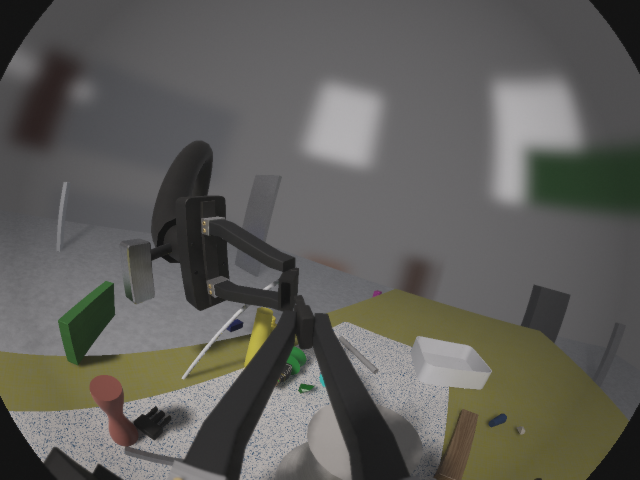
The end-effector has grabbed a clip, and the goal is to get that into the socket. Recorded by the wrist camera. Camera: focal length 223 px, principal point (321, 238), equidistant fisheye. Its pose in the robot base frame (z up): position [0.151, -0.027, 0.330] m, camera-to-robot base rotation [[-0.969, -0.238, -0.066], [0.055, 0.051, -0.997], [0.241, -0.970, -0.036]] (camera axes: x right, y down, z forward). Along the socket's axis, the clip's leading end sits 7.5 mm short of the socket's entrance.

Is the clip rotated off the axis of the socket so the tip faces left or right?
Left

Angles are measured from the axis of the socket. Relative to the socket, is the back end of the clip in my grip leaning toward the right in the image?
Yes

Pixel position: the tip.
(297, 306)

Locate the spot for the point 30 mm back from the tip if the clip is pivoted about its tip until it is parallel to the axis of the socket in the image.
(290, 331)

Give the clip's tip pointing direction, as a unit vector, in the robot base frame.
[0.25, -0.96, 0.13]

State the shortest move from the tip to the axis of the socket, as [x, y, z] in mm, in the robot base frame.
[11.0, -0.3, 1.8]

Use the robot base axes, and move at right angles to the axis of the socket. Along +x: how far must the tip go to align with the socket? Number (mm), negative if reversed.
+11.0

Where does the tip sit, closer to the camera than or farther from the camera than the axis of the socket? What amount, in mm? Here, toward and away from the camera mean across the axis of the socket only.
Farther, 0.6 mm

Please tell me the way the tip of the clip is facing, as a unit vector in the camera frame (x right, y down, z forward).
[-0.27, -0.24, 0.93]

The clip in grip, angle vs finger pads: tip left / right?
Left

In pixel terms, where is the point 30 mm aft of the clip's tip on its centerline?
(306, 331)

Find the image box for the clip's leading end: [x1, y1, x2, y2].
[293, 295, 301, 318]

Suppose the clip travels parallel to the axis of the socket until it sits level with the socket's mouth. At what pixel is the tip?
(299, 301)

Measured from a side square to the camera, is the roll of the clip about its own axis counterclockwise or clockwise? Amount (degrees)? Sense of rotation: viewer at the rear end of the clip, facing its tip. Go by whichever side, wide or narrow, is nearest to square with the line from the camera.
Clockwise, 18°

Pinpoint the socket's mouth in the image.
(285, 296)

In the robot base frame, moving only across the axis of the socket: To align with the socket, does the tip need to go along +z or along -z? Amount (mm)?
+z, 1.8 mm
